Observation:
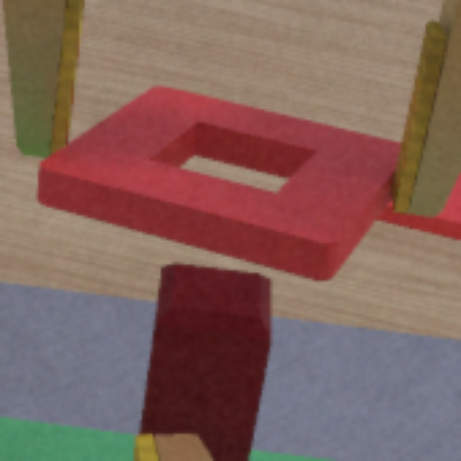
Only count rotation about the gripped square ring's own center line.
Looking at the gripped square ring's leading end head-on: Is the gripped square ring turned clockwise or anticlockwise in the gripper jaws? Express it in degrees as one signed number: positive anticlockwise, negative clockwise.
20
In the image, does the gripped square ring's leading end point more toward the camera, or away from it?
away
